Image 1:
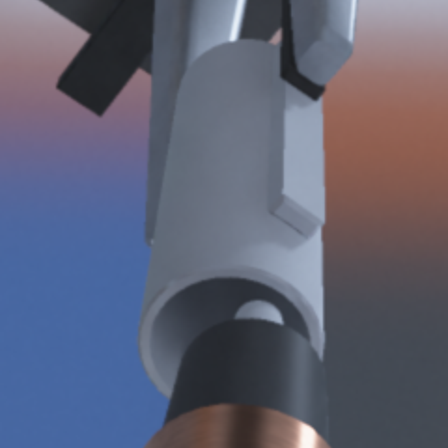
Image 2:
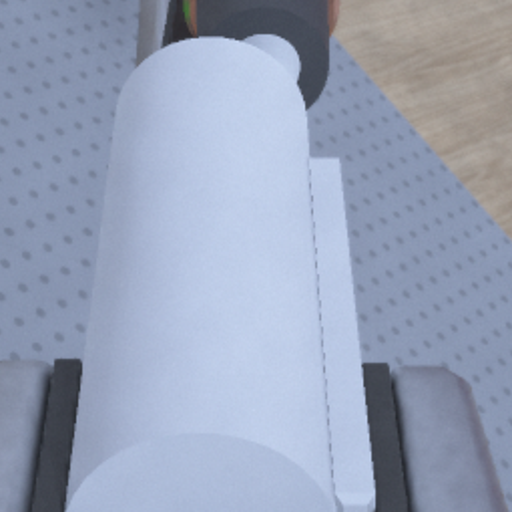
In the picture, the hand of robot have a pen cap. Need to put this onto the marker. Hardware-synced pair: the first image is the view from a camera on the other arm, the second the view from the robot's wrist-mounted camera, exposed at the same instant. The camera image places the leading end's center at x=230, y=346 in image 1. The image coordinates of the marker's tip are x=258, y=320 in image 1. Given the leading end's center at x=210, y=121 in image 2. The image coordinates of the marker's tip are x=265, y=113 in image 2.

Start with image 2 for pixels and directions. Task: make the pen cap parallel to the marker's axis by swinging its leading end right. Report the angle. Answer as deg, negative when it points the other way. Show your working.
Leading end at x=210, y=121
30 mm back along its center line: x=205, y=324
If it were straight, that would be at x=205, y=310
The difference has a component of 0.2 px left
At about 13.69 px/mm, that's 0.2 / 13.69 = 0.0 mm
Its back end leans asin(0.0 / 30) = 0° that way
Answer: 0

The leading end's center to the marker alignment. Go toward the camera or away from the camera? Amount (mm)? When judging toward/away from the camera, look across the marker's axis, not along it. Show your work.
Image 2: leading end at x=210, y=121, marker at x=265, y=113
Image 1: leading end at x=230, y=346, marker at x=258, y=320
Let g be the gap along the axis, d the offset away from image 2's camera, and s the offset to the right in image 2
s ≈ -4.9 mm
In image 2 it looks 0.5 mm out along the axis: 0.45 g + 0.89 d + 0.03 s = 0.5
In image 1 it looks -2.3 mm across the axis (right is positive): -0.85 d + 0.53 s = -2.3
Solving: g = 2.1 mm, d = -0.3 mm
Answer: 0.3 mm away

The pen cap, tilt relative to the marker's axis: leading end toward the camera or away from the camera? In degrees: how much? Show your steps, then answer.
If it were straight, the pen cap would be seen about 27° from end-on
It's seen about 30° from end-on
Its back end leans 30 - 27 = 3° away from the camera, so its leading end points toward the camera
Answer: 3° toward

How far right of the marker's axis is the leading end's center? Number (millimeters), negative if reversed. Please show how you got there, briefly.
Leading end at x=210, y=121, marker at x=265, y=113
Gap along the axis ≈ 2.2 mm
Pushed straight on, it lands at x=211, y=110
Its miss has a component of 54.8 px left
Scale that way ≈ 11.09 px/mm
Offset = 54.8 / 11.09 = 4.9 mm
Answer: -4.9
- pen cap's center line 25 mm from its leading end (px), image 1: x=239, y=213
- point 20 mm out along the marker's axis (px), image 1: x=270, y=216
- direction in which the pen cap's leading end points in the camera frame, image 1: [-0.04, 0.45, -0.89]
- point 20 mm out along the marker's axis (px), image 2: x=270, y=227
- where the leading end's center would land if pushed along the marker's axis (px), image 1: x=228, y=359

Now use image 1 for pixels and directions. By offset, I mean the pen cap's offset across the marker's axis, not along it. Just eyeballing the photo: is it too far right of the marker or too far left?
It's too far left.
